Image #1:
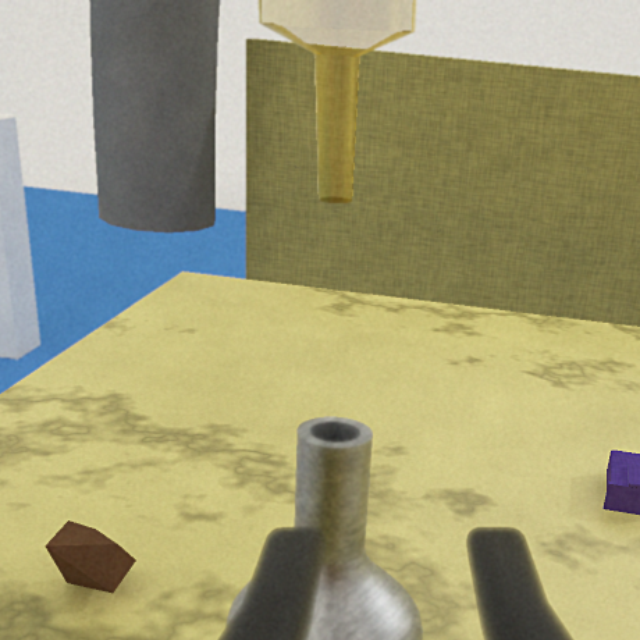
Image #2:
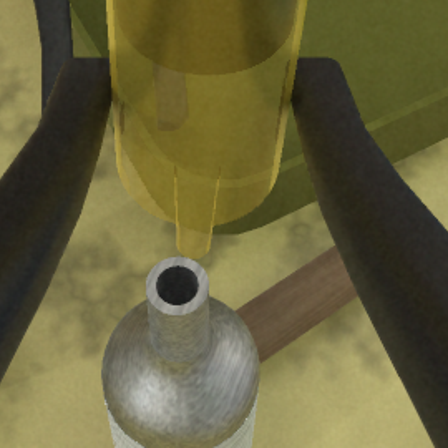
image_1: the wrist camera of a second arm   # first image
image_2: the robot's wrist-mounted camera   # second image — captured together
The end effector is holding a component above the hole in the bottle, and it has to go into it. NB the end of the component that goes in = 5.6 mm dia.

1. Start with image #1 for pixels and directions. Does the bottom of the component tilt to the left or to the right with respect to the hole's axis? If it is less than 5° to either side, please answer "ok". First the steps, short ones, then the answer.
Bottom at [335, 200]
20 mm back along its center line: [337, 31]
If it were straight, that would be at [342, 31]
The difference has a component of 5.3 px to the left
At about 8.2 px/mm, that's 5.3 / 8.2 = 0.6 mm
Its rear end leans asin(0.6 / 20) = 2° that way, so its bottom points to the right
So: ok
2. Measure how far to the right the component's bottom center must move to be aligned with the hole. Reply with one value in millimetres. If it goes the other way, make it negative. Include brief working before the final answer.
Bottom at [335, 200], hole at [335, 431]
Gap along the axis ≈ 29.3 mm
Pushed straight in, it lands at [326, 405]
Its miss has a component of 10.2 px to the left
Scale that way ≈ 7.0 px/mm
Offset = 10.2 / 7.0 = 1.5 mm
So: +1.5
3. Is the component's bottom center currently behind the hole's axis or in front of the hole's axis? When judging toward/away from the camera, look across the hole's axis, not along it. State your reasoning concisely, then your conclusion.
Image #1: bottom at [335, 200], hole at [335, 431]
Image #2: bottom at [193, 244], hole at [177, 285]
Let g be the gap along the axis, d the offset away from image #1's camera, and s the offset to the right in image #1
s ≈ -1.5 mm
In image #1 it looks 30.6 mm out along the axis: 0.91 g + 0.41 d = 30.6
In image #2 it looks 5.2 mm out along the axis: 0.46 g - 0.88 d - 0.09 s = 5.2
Solving: g = 29.3 mm, d = 9.6 mm
So: Behind
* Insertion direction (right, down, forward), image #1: [-0.08, 0.88, 0.47]
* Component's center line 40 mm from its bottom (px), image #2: [203, 42]
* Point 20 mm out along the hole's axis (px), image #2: [174, 221]
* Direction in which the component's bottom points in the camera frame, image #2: [-0.04, 0.68, 0.73]
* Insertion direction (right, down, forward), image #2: [-0.01, 0.68, 0.73]
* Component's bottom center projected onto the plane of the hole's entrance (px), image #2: [194, 338]
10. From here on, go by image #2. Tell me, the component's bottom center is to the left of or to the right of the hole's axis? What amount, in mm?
Right, 2.6 mm
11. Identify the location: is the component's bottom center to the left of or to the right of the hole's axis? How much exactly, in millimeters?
Right, 2.6 mm
